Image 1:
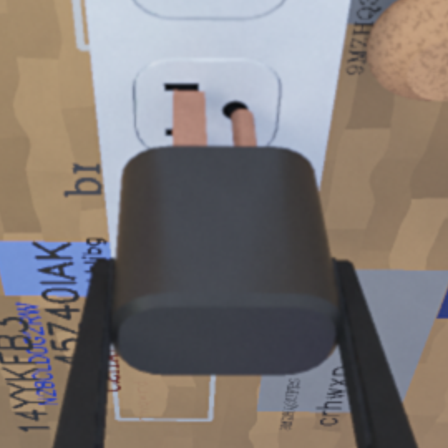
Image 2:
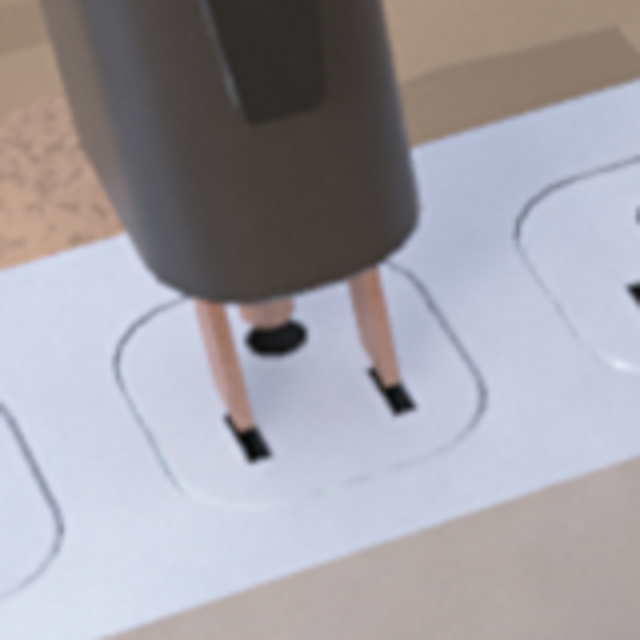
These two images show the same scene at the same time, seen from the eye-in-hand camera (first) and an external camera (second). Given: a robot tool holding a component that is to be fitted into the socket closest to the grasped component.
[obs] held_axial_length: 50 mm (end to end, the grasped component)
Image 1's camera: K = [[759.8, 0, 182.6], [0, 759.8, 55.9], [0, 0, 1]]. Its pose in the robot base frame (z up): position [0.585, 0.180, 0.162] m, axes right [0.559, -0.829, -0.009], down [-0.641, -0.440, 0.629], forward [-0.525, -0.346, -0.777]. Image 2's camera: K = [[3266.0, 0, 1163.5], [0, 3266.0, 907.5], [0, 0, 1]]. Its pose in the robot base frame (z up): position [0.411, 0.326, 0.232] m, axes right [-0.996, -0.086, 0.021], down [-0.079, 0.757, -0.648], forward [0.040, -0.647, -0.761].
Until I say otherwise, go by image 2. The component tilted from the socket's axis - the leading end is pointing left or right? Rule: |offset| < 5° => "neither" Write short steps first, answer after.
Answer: Leading end at (290,352)
20 mm back along its center line: (244,156)
If it were straight, that would be at (244,159)
The difference has a component of 0.0 px right
At about 12.74 px/mm, that's 0.0 / 12.74 = 0.0 mm
Its back end leans asin(0.0 / 20) = 0° that way
Final answer: neither

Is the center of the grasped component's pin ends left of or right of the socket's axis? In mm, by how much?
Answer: 0.3 mm left

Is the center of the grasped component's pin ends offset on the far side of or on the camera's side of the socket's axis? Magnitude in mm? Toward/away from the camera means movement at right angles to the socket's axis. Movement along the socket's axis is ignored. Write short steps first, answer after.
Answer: Image 2: leading end at (290,352), socket at (299,377)
Image 1: leading end at (213,115), socket at (206,110)
Let g be the gap along the axis, d the offset away from image 2's camera, and s the offset to the right in image 2
s ≈ -0.3 mm
In image 2 it looks 2.2 mm out along the axis: 0.78 g + 0.63 d = 2.2
In image 1 it looks 1.4 mm across the axis (right is positive): 0.97 d - 0.23 s = 1.4
Solving: g = 1.7 mm, d = 1.4 mm
Final answer: 1.4 mm to the far side

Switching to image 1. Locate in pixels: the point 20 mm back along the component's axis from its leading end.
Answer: (217,191)

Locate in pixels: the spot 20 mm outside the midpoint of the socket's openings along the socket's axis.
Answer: (208,184)

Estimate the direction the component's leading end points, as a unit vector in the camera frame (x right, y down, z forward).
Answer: [-0.01, -0.63, 0.78]

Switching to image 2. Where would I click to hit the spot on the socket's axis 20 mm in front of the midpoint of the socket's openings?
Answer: (255,186)

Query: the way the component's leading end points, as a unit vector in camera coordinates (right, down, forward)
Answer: [-0.02, 0.66, 0.75]

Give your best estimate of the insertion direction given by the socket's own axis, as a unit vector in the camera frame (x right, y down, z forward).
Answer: [-0.02, 0.65, 0.76]

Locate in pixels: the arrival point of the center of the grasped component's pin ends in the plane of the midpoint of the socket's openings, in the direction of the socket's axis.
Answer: (293,368)

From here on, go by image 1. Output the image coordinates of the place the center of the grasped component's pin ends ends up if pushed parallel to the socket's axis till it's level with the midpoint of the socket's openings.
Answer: (213,110)
